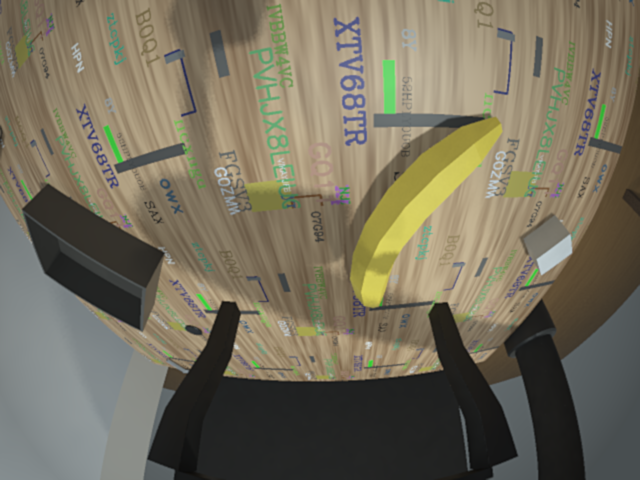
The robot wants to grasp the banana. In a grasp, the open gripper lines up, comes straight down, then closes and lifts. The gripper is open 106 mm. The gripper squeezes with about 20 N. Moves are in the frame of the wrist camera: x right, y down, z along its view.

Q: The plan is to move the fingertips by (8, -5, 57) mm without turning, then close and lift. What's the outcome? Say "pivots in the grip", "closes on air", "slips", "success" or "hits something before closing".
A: success

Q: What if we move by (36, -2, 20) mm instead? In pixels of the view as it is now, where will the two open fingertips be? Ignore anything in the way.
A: (306, 298) and (467, 294)

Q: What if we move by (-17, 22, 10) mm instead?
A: (220, 336) and (396, 342)

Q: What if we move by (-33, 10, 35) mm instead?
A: (210, 305) and (362, 311)
